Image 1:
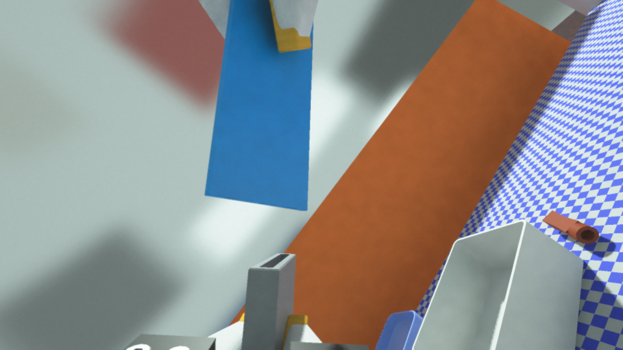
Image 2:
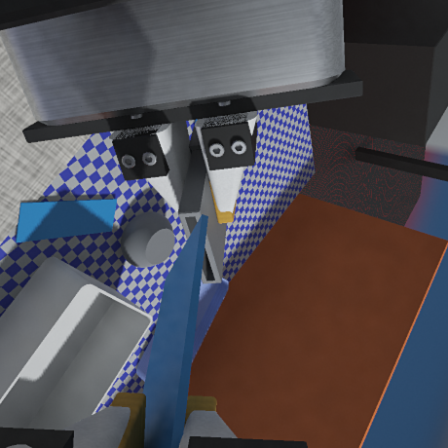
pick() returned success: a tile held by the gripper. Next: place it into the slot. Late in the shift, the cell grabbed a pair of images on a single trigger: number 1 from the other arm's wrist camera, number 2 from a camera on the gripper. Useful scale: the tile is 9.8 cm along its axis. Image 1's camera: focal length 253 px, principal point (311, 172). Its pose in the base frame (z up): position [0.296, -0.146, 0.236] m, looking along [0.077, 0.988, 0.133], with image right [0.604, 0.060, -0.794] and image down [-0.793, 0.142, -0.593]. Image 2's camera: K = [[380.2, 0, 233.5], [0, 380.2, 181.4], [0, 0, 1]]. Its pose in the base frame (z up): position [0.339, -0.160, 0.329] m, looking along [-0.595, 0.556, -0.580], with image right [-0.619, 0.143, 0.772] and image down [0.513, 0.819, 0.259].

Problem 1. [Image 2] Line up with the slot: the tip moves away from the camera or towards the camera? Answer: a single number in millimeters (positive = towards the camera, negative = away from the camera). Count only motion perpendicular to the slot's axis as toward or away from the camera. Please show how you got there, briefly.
Image 2: tip at (185, 249), slot at (201, 251)
Image 1: tip at (265, 204), slot at (277, 259)
Let g be the gap along the axis, d the offset away from image 2's camera, and s the offset to the right in image 2
s ≈ -5.8 mm
In image 2 it looks 0.2 mm out along the axis: 0.77 g + 0.64 d + 0.02 s = 0.2
In image 1 it looks 14.3 mm out along the axis: 0.99 g + 0.1 d + 0.06 s = 14.3
Solving: g = 16.8 mm, d = -19.7 mm
So: -19.7
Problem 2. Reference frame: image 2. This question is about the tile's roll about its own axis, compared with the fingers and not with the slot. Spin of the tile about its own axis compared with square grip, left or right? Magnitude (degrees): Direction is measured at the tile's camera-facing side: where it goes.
Right, 22°
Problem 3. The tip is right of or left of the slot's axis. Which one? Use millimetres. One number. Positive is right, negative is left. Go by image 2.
-5.8
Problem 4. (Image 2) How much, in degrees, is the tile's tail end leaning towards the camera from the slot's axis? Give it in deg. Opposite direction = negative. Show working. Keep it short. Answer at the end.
If it were straight, the tile would be seen about 50° from end-on
It's seen about 51° from end-on
Its tail end leans 51 - 50 = 1° away from the camera, so its tip points towards the camera
So: -1
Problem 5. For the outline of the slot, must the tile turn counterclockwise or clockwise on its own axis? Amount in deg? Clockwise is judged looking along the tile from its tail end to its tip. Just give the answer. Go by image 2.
Counterclockwise, 34°
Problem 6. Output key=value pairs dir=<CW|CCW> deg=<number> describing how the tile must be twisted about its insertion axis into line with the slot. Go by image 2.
dir=CCW deg=34
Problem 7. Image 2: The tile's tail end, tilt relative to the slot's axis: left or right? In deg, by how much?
Right, 1°
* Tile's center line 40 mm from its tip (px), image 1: (274, 79)
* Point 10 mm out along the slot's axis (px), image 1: (279, 229)
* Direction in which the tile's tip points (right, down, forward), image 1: [-0.03, 0.97, -0.24]
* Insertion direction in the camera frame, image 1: [-0.04, 0.98, -0.22]
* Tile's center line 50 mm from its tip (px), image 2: (156, 423)
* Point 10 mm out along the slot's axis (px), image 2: (198, 272)
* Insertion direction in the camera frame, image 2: [0.05, -0.63, 0.78]
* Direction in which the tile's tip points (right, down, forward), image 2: [0.03, -0.65, 0.76]
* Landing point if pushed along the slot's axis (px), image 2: (192, 214)
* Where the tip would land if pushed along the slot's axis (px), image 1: (260, 267)
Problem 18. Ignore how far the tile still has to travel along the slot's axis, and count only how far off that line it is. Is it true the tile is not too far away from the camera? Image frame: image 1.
Yes
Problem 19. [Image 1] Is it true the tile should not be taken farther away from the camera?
No
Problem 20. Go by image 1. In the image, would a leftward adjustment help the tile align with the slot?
No
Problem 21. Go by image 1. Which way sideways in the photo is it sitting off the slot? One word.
left
